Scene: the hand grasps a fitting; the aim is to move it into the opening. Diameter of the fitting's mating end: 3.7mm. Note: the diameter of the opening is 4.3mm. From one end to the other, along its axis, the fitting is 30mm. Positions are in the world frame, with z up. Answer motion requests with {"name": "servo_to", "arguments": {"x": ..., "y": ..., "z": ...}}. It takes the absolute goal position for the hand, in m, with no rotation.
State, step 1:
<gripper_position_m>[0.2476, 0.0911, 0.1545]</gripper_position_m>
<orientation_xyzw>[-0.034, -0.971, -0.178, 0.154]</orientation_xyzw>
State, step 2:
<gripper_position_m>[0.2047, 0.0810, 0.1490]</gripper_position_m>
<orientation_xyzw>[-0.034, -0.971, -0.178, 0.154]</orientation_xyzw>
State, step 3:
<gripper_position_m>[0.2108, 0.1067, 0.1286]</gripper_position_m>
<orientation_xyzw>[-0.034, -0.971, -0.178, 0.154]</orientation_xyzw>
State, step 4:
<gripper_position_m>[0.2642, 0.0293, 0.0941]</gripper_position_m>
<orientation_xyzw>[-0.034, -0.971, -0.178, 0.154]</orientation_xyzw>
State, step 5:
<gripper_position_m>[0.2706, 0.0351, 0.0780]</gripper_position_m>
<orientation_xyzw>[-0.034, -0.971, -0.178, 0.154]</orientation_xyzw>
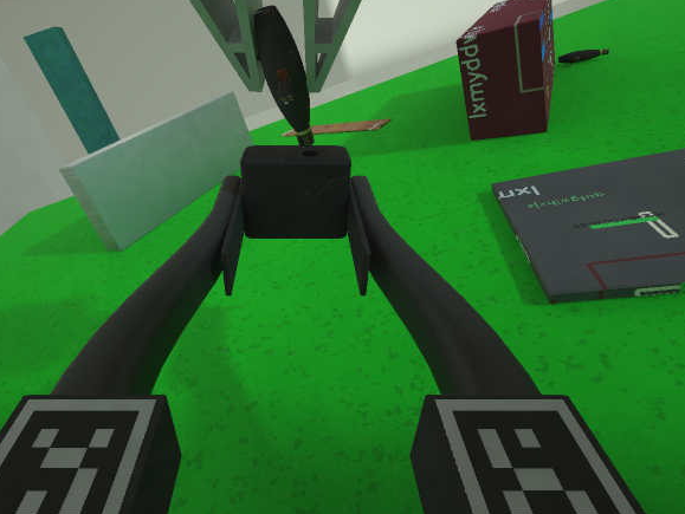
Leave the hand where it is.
{"name": "servo_to", "arguments": {"x": 0.2706, "y": 0.0351, "z": 0.0780}}
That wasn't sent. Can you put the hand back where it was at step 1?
{"name": "servo_to", "arguments": {"x": 0.2476, "y": 0.0911, "z": 0.1545}}
